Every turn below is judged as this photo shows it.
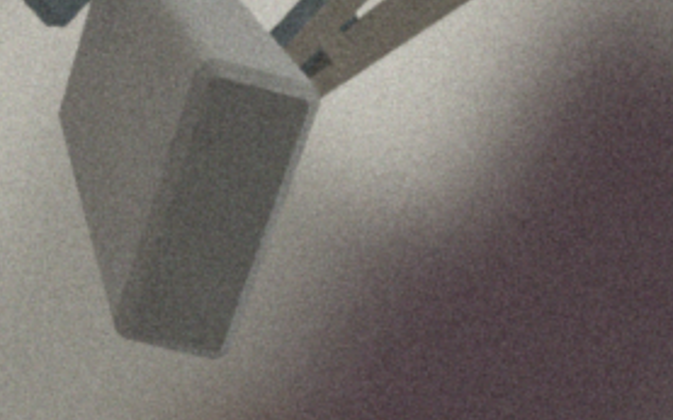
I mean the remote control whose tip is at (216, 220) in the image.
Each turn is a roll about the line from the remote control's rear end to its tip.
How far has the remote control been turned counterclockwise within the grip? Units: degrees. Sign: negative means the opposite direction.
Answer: 32

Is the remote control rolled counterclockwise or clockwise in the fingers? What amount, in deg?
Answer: counterclockwise, 32°
